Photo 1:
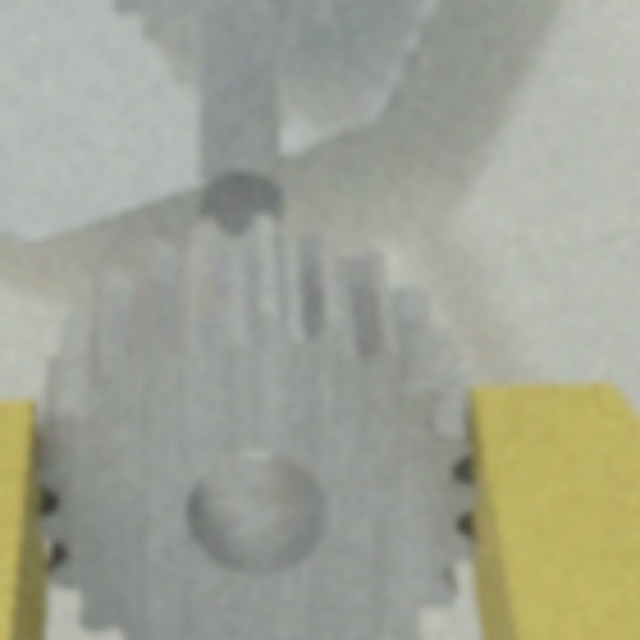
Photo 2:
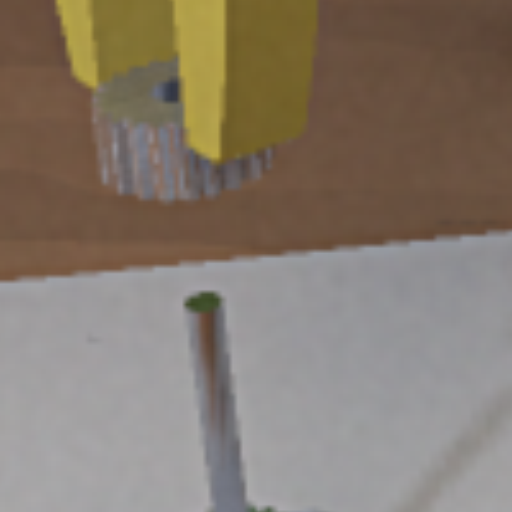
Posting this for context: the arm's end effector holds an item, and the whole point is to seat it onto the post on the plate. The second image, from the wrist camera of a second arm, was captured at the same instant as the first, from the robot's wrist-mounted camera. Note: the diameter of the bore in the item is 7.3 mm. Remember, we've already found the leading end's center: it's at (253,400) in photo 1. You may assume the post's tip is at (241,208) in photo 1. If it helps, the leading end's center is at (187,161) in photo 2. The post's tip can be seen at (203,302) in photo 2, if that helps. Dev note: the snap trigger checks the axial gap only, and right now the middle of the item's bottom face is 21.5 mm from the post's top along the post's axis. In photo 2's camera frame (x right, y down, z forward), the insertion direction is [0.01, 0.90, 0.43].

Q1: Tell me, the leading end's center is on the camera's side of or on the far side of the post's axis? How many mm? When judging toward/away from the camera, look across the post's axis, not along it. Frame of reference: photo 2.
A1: far side, 0.2 mm
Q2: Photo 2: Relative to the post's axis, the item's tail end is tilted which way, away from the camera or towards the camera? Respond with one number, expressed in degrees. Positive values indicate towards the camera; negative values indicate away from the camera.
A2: 0
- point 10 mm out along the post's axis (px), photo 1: (245,291)
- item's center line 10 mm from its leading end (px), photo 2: (179,92)
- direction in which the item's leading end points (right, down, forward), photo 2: [0.02, 0.90, 0.44]
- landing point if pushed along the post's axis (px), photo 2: (203,301)
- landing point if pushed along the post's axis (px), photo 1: (245,208)
